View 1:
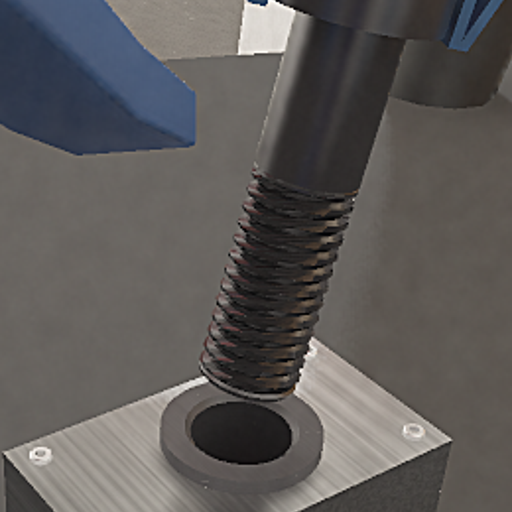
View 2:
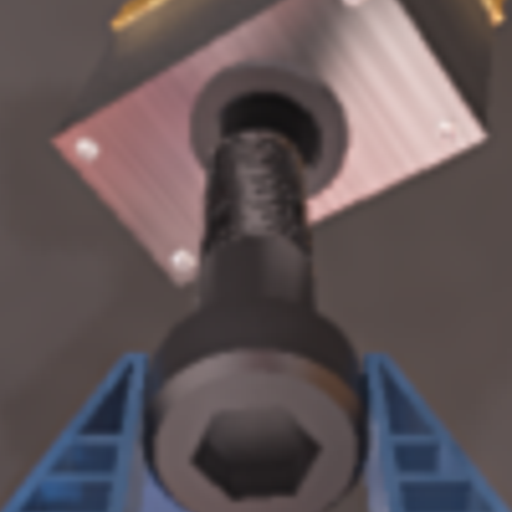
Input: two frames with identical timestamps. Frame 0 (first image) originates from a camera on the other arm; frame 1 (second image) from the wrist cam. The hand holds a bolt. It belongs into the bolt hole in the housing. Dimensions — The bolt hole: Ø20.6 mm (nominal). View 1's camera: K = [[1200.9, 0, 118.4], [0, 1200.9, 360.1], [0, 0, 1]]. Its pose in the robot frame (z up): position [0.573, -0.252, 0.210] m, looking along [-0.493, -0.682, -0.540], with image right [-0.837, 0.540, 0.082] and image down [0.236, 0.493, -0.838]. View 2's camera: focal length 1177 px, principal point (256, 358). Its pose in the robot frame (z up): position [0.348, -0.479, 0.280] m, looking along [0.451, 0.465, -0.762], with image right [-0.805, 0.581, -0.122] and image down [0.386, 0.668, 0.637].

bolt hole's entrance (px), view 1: (241, 427)
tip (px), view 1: (246, 378)
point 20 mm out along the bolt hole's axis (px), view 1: (249, 345)
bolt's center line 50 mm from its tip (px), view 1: (318, 132)
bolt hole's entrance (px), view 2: (267, 140)
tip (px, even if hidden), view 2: (255, 175)
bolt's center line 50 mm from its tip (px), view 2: (255, 310)
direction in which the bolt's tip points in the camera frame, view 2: [0.00, -0.56, 0.83]
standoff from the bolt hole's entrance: 12.6 mm
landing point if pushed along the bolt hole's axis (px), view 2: (267, 141)
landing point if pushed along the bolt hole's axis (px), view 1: (241, 428)

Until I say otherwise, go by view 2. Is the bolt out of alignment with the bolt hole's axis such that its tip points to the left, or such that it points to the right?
left

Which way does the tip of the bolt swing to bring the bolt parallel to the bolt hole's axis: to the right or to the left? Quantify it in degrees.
right, 8 deg

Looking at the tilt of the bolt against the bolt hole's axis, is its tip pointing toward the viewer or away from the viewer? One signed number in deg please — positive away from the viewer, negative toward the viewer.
11

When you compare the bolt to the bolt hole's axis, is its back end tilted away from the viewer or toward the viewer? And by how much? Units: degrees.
toward, 11 deg

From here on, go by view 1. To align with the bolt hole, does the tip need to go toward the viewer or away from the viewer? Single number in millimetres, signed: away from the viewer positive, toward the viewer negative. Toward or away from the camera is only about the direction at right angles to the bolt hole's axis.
0.3
